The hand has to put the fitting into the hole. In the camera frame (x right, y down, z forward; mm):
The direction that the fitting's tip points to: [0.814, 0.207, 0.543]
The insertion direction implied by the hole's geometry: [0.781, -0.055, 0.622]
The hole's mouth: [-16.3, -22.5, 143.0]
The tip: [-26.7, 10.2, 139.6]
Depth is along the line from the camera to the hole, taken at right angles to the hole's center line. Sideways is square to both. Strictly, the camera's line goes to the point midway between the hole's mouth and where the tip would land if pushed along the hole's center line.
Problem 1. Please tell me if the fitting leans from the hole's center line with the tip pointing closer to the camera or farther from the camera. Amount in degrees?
closer, 5.2 degrees

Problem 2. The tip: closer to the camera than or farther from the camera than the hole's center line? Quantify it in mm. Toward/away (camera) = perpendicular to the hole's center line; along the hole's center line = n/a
farther, 3.3 mm

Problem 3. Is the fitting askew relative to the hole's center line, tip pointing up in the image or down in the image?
down

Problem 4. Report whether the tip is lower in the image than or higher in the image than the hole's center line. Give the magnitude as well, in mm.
lower, 32.1 mm
